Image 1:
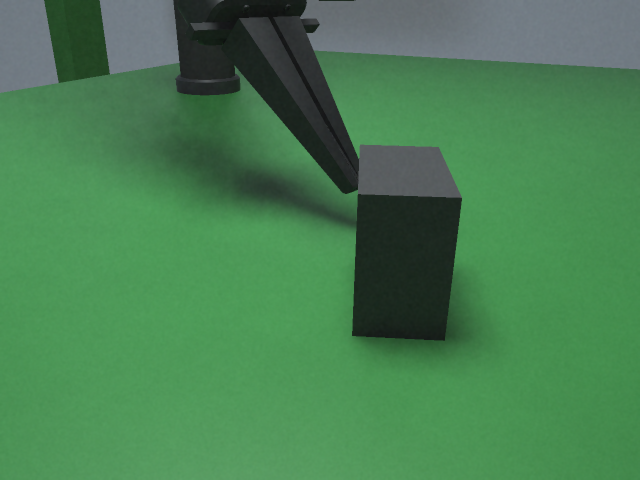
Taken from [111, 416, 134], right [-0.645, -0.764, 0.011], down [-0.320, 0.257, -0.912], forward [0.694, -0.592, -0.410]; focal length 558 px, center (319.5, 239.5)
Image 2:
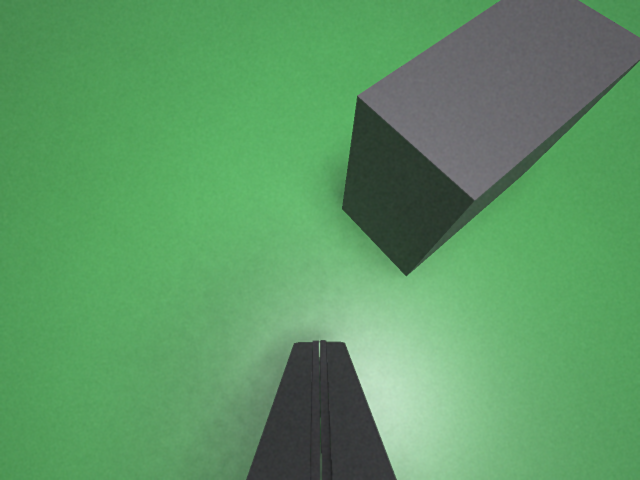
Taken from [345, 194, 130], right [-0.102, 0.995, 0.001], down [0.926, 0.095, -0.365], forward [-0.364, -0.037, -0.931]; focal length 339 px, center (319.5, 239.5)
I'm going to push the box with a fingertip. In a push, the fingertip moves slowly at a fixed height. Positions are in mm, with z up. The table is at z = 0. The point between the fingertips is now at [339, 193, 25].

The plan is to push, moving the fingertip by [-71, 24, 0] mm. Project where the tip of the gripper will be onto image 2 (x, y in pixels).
[403, 158]

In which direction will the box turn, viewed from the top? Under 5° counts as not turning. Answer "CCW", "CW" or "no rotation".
CW
